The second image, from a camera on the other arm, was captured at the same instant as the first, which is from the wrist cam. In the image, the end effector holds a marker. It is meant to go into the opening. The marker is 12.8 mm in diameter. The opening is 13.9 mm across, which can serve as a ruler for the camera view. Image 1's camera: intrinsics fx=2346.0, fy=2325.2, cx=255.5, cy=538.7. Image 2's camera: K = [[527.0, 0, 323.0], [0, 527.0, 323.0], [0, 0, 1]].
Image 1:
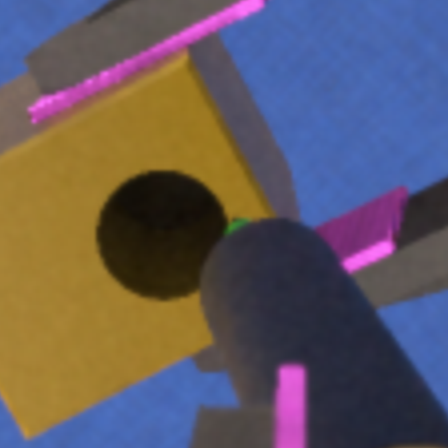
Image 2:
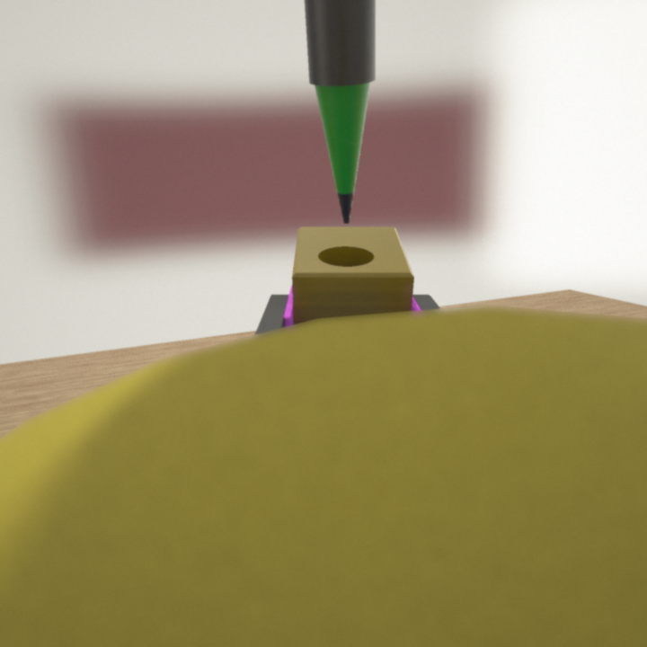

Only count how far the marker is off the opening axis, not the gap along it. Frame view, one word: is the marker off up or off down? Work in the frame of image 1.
up

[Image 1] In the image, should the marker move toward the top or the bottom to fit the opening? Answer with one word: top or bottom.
bottom

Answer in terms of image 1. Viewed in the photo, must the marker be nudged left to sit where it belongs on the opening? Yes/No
Yes

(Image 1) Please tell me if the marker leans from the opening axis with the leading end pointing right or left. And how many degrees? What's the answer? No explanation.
left, 5 deg

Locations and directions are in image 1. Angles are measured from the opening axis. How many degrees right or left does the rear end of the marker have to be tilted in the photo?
5° left.

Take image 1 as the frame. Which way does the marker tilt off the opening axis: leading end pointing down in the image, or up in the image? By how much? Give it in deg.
up, 1 deg

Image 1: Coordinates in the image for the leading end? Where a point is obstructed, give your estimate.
(236, 223)

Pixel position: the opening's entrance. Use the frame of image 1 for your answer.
(163, 235)

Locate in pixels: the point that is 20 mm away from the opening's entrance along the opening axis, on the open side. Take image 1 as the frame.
(160, 276)

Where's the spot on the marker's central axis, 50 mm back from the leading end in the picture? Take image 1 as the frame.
(304, 349)

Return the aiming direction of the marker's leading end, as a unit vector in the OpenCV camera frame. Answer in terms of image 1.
[-0.12, -0.33, 0.94]

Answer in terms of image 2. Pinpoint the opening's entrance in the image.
(346, 256)

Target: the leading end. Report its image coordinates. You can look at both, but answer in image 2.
(346, 222)

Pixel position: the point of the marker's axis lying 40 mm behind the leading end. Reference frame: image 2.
(340, 15)

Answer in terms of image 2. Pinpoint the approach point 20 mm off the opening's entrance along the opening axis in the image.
(347, 173)

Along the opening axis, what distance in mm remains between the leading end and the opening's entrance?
11 mm

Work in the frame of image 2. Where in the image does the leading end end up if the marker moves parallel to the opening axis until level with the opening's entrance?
(345, 268)

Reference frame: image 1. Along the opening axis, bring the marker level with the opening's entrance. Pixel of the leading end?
(234, 202)
